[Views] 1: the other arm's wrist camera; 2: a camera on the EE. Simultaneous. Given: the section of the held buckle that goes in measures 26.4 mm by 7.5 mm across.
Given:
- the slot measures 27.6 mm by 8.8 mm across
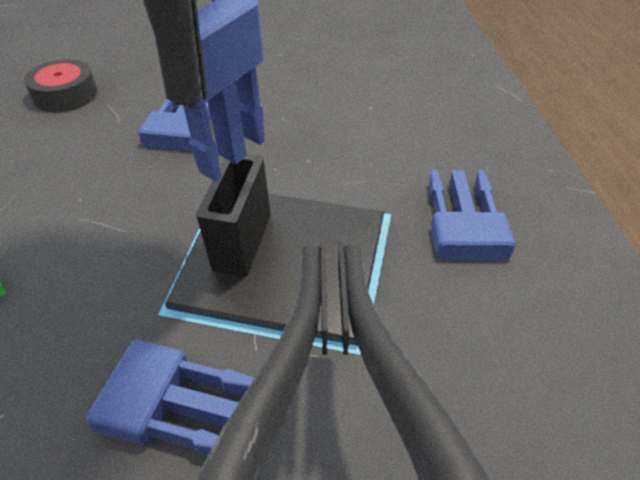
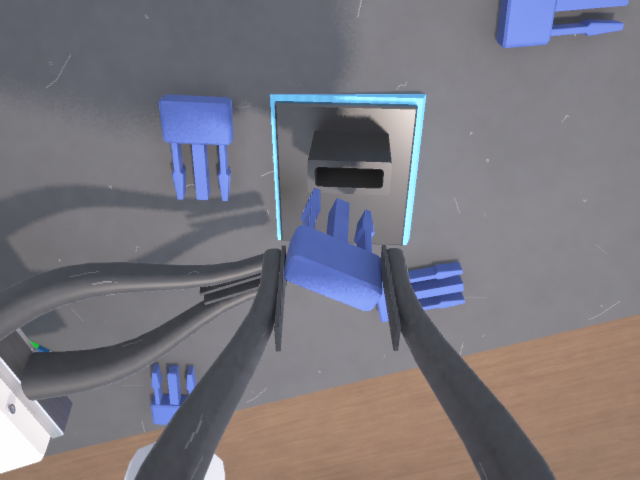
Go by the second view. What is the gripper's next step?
Roll the held buckle 24 degrees counterclockwise, as seen from its rear end. Move the held buckle 3 mm right and 4 mm closer to the camera. Then guide it straight in.
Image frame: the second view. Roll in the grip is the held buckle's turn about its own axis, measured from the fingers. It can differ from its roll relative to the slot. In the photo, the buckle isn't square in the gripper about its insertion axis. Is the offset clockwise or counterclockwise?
Clockwise
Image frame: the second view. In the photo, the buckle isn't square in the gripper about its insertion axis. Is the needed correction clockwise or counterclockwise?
Counterclockwise
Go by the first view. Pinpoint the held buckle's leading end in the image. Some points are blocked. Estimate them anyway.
(232, 156)
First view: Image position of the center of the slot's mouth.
(231, 184)
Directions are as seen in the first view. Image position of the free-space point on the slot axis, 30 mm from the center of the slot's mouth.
(217, 116)
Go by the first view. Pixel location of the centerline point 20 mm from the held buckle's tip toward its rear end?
(223, 105)
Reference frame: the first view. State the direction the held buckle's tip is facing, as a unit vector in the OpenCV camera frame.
[0.01, 0.63, 0.77]
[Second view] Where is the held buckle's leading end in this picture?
(339, 207)
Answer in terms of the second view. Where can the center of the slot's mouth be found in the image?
(349, 177)
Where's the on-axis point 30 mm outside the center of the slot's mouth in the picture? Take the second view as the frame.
(346, 215)
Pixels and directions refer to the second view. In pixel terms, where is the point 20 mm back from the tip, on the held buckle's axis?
(336, 236)
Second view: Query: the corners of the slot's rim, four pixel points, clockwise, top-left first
(314, 166), (384, 169), (382, 188), (314, 186)
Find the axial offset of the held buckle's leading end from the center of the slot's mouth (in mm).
17
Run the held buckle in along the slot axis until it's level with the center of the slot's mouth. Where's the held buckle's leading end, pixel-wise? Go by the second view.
(340, 186)
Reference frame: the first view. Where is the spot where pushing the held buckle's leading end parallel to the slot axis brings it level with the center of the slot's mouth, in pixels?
(239, 193)
